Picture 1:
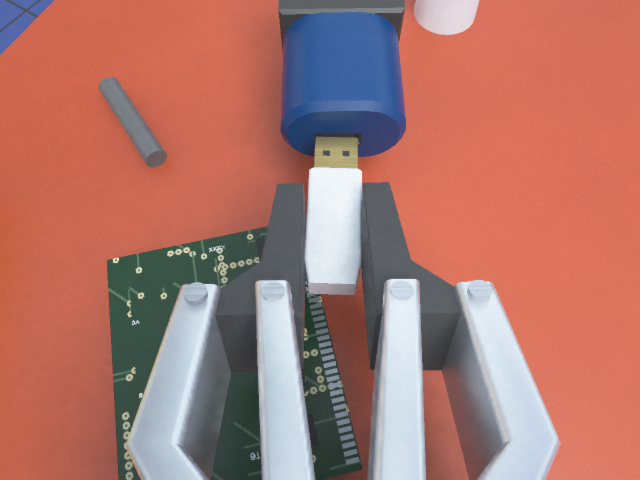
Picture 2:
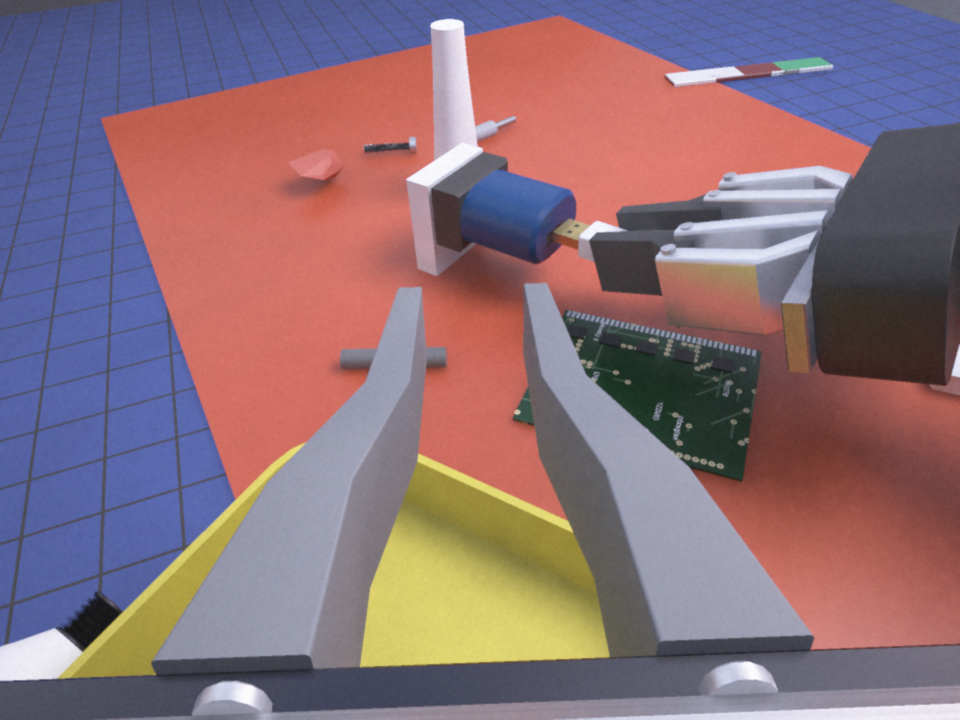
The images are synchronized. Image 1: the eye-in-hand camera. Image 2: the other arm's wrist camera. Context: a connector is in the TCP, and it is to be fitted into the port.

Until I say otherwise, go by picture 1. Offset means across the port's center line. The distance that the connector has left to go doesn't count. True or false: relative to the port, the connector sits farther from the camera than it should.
False
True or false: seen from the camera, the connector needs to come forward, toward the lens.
False
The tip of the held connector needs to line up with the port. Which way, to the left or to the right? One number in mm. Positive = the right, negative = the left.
0.5
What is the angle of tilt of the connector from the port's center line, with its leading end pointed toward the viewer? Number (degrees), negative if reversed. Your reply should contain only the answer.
-1
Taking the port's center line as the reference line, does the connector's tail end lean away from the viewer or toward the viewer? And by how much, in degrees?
1° toward
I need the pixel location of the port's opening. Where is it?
(338,139)
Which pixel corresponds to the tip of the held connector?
(336,141)
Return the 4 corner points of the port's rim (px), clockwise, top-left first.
(316,134), (360,134), (359,144), (316,145)
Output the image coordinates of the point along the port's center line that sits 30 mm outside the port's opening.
(340,232)
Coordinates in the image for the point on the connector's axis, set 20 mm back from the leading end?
(334,202)
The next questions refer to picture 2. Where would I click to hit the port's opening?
(554,233)
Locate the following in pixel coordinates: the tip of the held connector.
(560,229)
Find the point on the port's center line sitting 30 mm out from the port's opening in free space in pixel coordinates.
(623,255)
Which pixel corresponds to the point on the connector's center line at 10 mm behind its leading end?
(582,237)
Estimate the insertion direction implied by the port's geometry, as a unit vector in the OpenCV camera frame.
[-0.82, -0.36, 0.44]
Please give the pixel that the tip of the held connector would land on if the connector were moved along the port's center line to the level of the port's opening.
(554,227)
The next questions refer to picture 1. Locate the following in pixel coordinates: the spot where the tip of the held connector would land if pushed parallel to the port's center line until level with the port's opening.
(336,133)
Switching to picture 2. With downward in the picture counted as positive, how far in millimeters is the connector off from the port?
-2.2 mm
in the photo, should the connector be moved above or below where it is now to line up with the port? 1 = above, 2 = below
2
